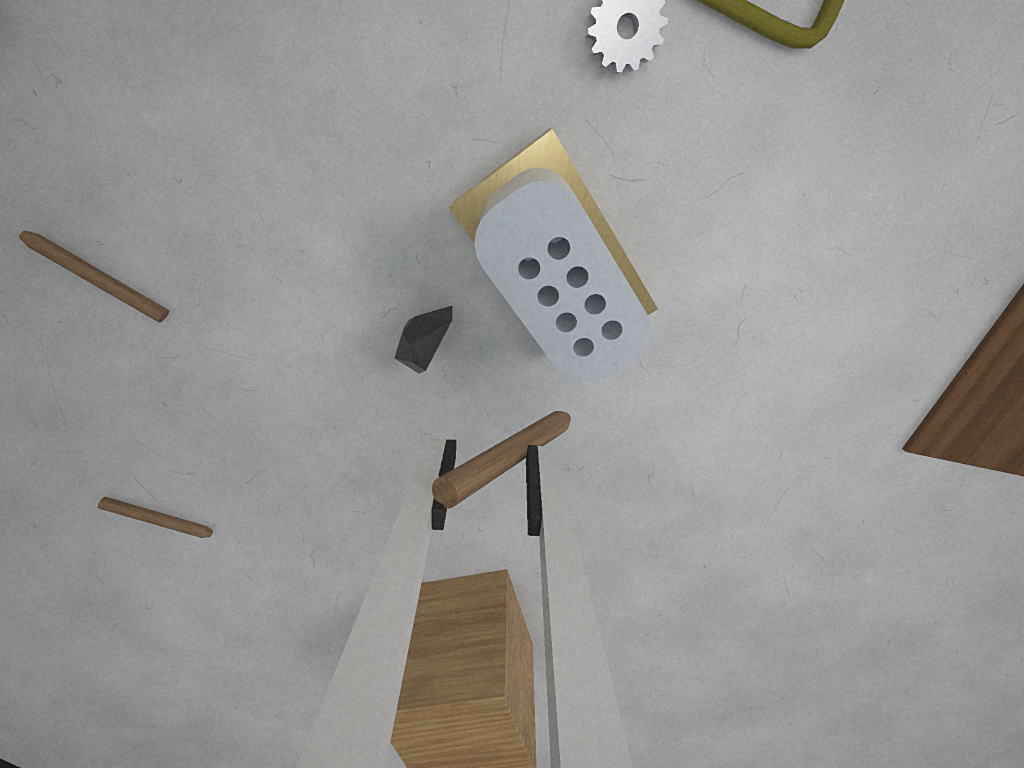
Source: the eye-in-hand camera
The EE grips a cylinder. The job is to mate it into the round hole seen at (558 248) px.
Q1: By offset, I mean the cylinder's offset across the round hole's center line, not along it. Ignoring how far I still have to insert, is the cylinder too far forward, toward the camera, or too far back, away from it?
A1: It's too far back.
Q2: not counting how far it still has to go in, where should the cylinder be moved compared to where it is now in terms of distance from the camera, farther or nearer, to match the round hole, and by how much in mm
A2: nearer, 35 mm
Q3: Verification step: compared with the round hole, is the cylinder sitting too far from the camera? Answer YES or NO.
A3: YES
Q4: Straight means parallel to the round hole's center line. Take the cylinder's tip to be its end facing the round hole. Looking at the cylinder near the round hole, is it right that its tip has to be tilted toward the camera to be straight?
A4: Yes
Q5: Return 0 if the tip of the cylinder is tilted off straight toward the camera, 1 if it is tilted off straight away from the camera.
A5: 1
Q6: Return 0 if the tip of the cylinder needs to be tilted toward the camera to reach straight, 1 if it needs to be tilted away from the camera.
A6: 0
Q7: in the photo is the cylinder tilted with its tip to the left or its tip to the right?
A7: right
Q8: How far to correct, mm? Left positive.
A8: -7 mm
